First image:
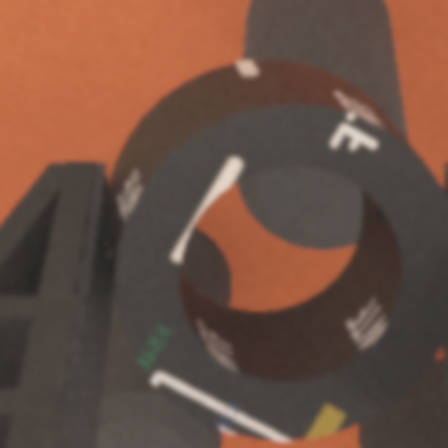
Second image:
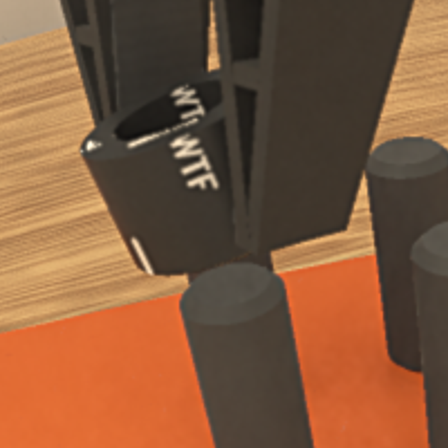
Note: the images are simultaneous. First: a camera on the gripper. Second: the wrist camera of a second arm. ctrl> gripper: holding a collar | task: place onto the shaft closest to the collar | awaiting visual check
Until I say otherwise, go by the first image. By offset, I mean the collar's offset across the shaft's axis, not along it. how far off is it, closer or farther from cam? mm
closer, 2 mm

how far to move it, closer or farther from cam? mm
farther, 2 mm

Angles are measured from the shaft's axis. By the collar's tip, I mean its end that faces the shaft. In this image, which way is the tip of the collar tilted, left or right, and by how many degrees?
Left, 8 degrees

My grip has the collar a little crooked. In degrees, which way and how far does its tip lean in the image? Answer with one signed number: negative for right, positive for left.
8°

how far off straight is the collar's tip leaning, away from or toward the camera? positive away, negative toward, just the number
+8°

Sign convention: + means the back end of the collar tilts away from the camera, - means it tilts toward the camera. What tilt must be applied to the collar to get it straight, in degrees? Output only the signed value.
+8

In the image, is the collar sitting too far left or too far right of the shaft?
Left

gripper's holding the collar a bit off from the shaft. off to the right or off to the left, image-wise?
to the left
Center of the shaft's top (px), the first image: [324, 177]
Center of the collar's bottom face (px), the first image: [262, 214]
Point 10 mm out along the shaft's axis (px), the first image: [325, 219]
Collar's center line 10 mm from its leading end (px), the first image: [277, 246]
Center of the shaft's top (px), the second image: [229, 284]
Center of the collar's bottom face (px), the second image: [223, 222]
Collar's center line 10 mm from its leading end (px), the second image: [196, 161]
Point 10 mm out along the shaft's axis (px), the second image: [217, 227]
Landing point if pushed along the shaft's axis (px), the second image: [240, 301]
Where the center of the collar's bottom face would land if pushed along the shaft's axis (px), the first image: [264, 157]
